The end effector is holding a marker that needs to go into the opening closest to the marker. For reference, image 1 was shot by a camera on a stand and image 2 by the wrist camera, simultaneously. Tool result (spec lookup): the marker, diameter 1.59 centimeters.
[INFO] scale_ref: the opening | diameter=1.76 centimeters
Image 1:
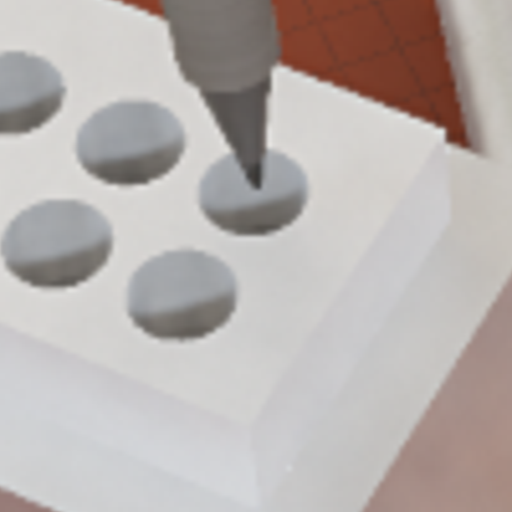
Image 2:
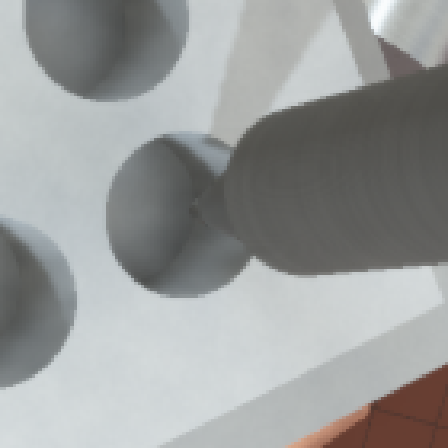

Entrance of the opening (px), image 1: (253, 191)
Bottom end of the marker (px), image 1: (257, 186)
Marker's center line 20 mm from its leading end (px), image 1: (237, 98)
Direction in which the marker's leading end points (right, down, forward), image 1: [0.06, 0.63, 0.77]
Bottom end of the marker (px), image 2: (196, 211)
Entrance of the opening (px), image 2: (185, 215)
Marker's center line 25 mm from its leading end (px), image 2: (286, 194)
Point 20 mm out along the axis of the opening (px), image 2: (257, 224)
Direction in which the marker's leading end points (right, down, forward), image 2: [-0.48, 0.08, 0.87]
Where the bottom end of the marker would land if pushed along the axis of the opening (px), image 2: (195, 211)
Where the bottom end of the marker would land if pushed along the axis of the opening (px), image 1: (257, 186)
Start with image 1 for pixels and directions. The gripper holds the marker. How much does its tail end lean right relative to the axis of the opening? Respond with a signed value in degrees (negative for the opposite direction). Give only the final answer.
-3
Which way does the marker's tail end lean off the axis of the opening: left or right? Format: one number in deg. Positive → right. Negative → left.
-3
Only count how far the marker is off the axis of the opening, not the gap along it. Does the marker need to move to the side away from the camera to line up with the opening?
No
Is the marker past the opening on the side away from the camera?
Yes
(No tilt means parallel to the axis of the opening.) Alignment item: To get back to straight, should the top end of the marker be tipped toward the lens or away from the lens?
The top end should be tipped 5° toward the lens.
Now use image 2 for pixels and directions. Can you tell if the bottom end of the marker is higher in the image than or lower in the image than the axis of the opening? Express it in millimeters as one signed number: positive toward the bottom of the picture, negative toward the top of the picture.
-0.5
